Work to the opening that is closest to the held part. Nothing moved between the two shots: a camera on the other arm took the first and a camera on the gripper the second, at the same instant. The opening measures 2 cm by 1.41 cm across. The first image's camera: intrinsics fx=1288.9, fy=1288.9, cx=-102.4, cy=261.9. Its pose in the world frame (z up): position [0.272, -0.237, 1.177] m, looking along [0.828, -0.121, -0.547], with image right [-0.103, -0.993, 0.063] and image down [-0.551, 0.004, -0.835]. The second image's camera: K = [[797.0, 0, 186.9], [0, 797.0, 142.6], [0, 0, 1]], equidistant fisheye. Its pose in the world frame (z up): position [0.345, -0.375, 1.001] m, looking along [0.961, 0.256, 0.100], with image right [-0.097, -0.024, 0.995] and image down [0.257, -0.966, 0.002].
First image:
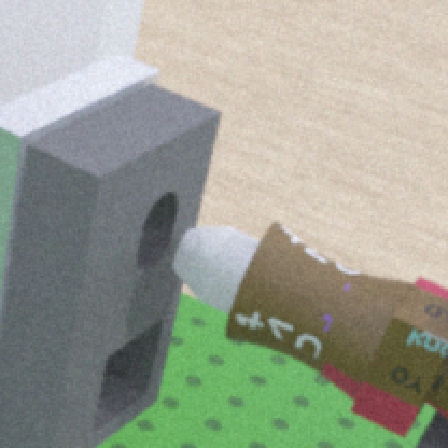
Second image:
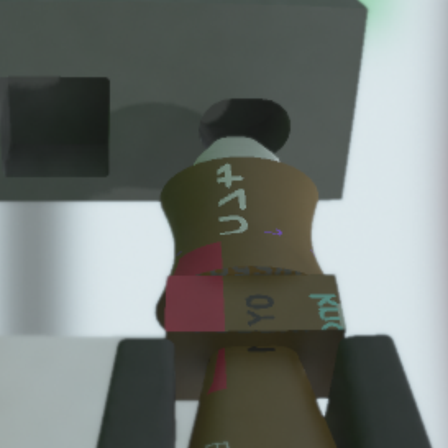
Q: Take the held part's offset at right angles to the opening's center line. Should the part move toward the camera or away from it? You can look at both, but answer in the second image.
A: toward
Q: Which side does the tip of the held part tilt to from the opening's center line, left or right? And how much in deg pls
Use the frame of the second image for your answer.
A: Right, 7°
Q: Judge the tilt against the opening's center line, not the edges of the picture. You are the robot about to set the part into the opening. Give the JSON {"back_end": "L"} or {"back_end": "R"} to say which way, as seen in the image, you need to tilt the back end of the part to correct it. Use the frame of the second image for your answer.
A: {"back_end": "R"}
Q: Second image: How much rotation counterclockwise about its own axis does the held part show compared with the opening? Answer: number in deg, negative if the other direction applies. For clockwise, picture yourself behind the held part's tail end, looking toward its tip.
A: 3
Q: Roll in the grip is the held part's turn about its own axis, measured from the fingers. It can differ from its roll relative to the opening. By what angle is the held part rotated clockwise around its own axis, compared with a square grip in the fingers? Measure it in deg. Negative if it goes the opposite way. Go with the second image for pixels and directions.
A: 0
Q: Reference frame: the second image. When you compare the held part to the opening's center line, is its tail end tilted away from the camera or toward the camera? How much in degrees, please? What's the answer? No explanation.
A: Away, 6°
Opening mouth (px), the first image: (157, 232)
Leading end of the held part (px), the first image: (182, 248)
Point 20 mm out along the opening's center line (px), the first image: (235, 270)
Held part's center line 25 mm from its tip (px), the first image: (287, 298)
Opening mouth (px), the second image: (245, 129)
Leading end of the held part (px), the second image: (235, 151)
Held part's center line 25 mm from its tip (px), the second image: (241, 228)
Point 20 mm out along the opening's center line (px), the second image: (261, 172)
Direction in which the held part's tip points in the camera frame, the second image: [0.00, -0.55, 0.83]
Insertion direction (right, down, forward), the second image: [-0.09, -0.43, 0.90]
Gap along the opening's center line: 5.5 mm
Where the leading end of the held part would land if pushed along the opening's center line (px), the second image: (231, 140)
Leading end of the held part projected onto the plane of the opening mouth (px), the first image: (162, 238)
